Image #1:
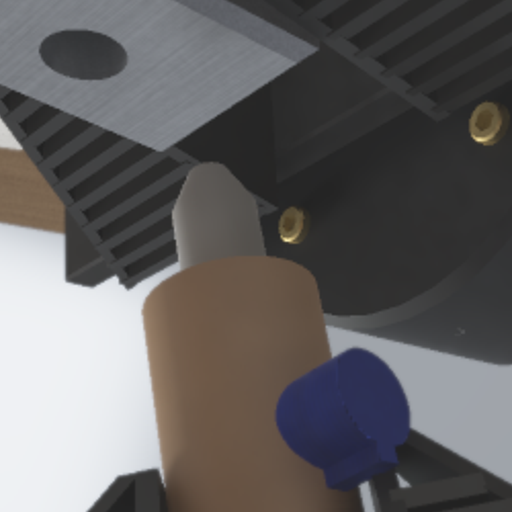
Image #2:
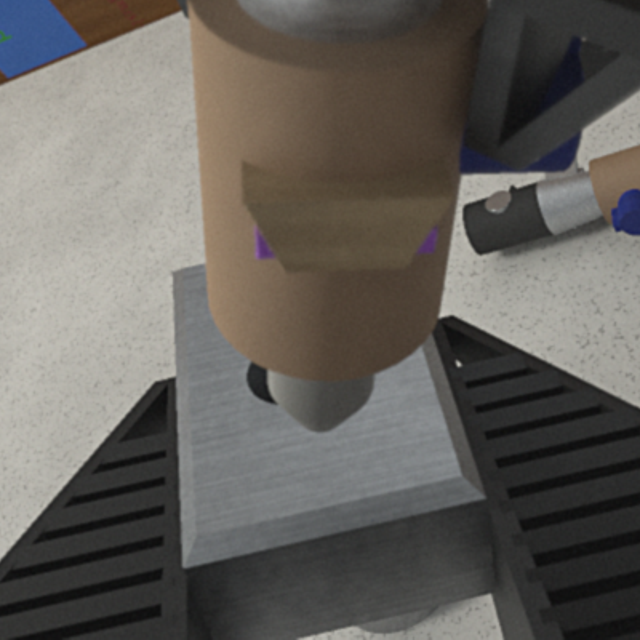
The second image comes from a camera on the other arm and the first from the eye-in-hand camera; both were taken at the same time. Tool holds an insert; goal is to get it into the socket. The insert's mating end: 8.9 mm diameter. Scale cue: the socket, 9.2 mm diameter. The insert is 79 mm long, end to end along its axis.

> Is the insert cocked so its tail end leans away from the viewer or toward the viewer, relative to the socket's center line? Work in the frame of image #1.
toward

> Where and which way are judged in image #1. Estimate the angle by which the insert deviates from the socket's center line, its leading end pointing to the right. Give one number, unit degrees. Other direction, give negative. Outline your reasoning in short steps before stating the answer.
Leading end at (207, 173)
30 mm back along its center line: (252, 432)
If it were straight, that would be at (194, 444)
The difference has a component of 55.5 px to the right
At about 10.42 px/mm, that's 55.5 / 10.42 = 5.3 mm
Its tail end leans asin(5.3 / 30) = 10° that way, so its leading end points to the left
Final answer: -10

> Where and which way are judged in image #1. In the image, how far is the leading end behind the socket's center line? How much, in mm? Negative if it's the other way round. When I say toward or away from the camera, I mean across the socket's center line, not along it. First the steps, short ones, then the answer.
Image #1: leading end at (207, 173), socket at (83, 55)
Image #2: leading end at (319, 412), socket at (289, 370)
Let g be the gap along the axis, d the offset away from image #1's camera, and s the offset to the right in image #1
s ≈ 13.9 mm
In image #1 it looks 10.7 mm out along the axis: 0.83 g + 0.56 d - 0.03 s = 10.7
In image #2 it looks 1.6 mm across the axis (right is positive): -0.88 d + 0.48 s = 1.6
Solving: g = 9.5 mm, d = 5.8 mm
Final answer: +5.8
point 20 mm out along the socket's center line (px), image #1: (66, 225)
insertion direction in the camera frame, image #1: [0.02, -0.90, 0.43]
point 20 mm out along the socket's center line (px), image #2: (251, 222)
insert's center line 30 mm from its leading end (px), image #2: (331, 141)
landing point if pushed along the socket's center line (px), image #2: (336, 480)
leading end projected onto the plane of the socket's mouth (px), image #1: (211, 97)

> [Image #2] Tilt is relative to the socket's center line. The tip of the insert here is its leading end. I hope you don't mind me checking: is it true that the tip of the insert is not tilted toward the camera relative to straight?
Yes

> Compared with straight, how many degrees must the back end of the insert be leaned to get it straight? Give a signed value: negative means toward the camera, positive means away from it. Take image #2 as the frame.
+6°
